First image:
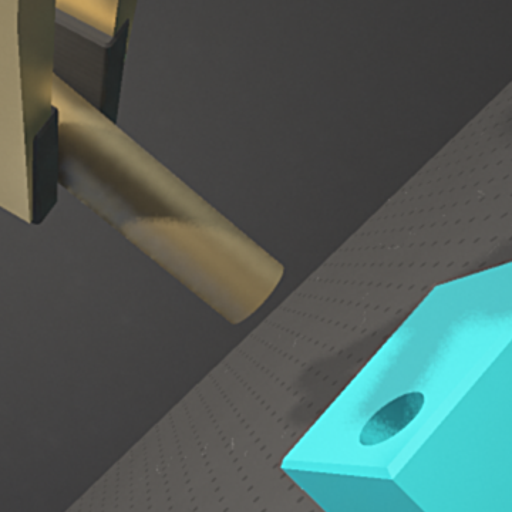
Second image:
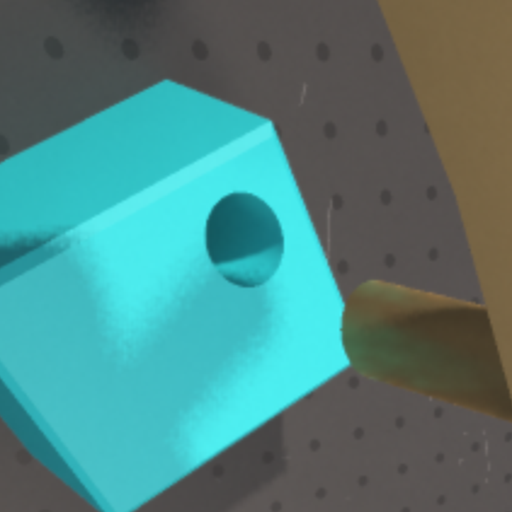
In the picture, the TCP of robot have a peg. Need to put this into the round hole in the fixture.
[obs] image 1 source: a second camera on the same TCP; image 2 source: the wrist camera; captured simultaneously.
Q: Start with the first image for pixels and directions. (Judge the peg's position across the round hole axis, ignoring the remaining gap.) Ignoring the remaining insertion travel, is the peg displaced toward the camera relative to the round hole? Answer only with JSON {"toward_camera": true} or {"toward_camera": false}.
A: {"toward_camera": false}
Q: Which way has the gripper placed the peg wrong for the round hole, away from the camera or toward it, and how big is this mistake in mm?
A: Away from the camera, 4.1 mm.
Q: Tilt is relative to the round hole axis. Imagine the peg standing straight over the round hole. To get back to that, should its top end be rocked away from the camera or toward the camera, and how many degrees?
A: Away from the camera, 7 degrees.
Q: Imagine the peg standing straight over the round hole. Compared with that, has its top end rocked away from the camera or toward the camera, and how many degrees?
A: Toward the camera, 7 degrees.
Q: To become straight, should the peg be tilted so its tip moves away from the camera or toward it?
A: It should be tilted so its tip moves toward the camera.
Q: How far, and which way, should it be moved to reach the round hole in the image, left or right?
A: 1.4 mm right
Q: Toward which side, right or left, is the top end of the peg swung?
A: left
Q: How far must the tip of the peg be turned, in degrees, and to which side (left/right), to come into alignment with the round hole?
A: 5 degrees, left
